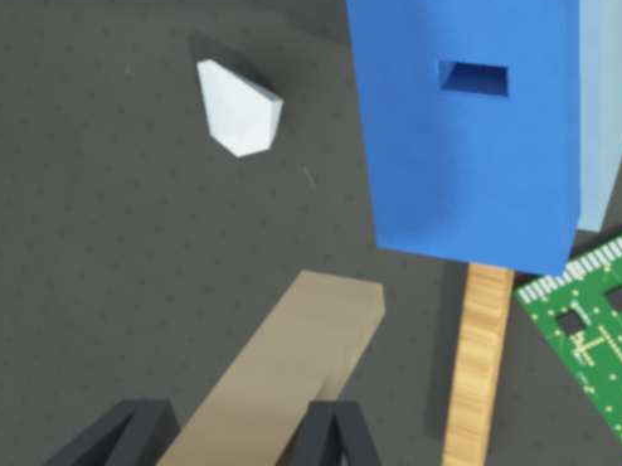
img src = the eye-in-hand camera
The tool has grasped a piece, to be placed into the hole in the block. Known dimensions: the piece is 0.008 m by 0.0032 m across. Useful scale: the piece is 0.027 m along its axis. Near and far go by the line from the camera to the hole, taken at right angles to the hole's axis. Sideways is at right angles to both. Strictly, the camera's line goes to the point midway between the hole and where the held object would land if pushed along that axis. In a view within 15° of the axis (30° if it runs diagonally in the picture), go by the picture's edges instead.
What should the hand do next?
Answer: Swing the piece's rear end 2.9° away from the viewer, pivoting on its tip. Shift the piece 4.9 mm toward the viewer. Then slide it straight in.
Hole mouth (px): [471, 79]
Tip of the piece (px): [343, 291]
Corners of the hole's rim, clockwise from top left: [436, 61], [505, 68], [507, 98], [439, 91]
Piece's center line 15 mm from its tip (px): [254, 427]
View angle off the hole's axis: 34.6°
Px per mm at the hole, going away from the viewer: 6.5
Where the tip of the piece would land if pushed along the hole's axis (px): [458, 108]
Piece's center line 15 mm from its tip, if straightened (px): [254, 434]
